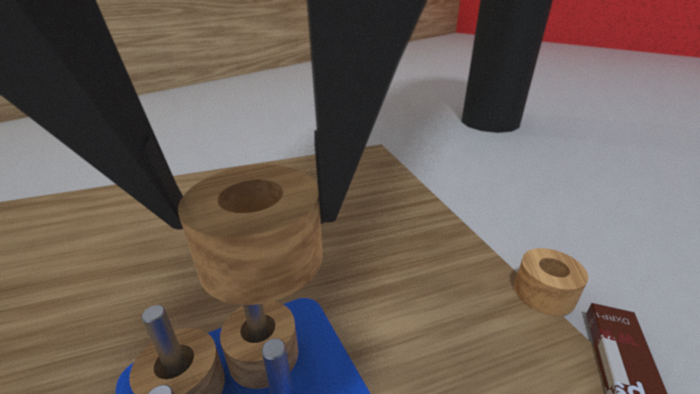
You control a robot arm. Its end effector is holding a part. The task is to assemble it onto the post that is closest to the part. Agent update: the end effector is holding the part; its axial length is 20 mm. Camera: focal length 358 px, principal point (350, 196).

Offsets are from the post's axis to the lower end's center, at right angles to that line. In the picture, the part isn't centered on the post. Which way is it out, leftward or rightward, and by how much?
Rightward, 1.6 mm
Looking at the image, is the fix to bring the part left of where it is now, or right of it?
The fix is to bring it left.
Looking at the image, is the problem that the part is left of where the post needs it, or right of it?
It's right of it.
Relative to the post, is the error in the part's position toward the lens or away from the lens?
Toward the lens
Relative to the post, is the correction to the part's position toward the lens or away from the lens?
Away from the lens
